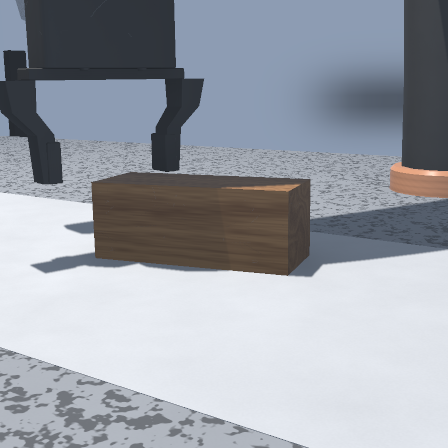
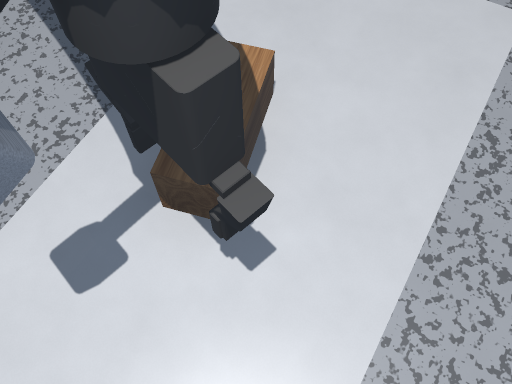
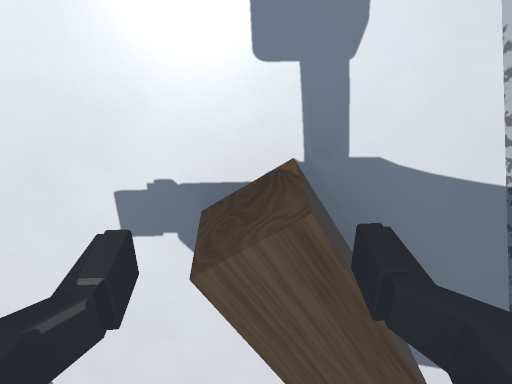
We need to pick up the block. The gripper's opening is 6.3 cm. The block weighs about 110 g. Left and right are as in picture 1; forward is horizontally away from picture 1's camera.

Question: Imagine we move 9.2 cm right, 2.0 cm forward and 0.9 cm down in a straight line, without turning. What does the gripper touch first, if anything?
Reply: The block
